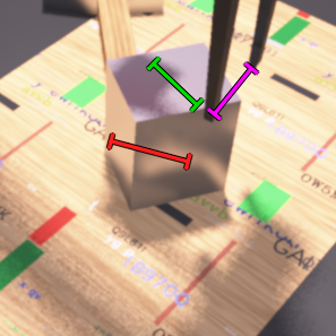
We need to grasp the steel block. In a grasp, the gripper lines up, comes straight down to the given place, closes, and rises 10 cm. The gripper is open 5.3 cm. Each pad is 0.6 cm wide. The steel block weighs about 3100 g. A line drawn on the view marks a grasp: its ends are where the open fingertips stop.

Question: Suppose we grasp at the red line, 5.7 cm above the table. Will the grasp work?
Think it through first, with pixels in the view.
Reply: Open fingertips: (110, 141) and (188, 161)
Way in: clear.
The fingers overlap it by 3.1 cm from their tips.
They meet a corner or a slope.
That's too steep for friction to hold.
Answer: No
